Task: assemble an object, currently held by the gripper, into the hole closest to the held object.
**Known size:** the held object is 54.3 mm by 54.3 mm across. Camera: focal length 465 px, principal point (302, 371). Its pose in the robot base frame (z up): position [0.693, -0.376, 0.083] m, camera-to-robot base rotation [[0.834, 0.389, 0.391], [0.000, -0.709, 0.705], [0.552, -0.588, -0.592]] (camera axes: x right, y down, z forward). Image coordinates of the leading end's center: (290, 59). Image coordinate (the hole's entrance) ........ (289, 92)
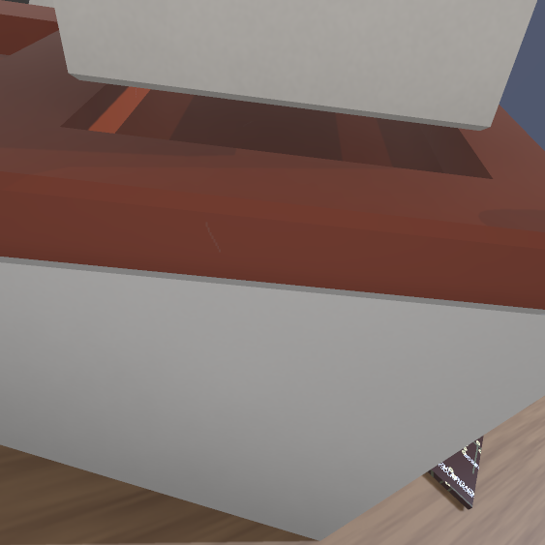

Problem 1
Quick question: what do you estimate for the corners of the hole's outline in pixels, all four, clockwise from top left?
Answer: (59, 126), (158, 36), (419, 72), (493, 179)

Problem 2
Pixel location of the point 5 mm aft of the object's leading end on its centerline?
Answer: (293, 23)

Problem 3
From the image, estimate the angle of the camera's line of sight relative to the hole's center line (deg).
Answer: 76°

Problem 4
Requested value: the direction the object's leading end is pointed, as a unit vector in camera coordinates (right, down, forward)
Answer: [-0.11, 0.70, 0.70]

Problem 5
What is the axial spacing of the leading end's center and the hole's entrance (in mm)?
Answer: 4.7 mm

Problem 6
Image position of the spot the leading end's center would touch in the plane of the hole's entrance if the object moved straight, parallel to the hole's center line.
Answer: (287, 89)

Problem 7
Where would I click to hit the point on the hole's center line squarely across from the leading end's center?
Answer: (292, 61)

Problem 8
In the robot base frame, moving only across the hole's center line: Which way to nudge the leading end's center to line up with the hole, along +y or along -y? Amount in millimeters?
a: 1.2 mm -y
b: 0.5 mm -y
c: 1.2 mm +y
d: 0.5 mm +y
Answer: a

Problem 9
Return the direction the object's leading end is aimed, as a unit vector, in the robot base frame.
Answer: [0.45, 0.00, -0.89]

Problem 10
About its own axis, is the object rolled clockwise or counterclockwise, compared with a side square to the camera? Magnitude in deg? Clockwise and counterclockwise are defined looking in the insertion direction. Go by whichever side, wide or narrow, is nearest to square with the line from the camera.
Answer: 0°

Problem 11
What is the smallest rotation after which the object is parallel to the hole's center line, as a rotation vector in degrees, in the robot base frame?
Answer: [0, 0, 0]

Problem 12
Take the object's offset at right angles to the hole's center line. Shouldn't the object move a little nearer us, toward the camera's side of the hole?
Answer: Yes

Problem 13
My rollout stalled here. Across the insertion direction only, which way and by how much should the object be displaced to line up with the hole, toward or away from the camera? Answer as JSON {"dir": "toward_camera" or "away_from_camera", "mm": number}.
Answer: {"dir": "toward_camera", "mm": 1.2}

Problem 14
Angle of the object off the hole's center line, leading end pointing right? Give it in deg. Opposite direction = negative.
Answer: 0
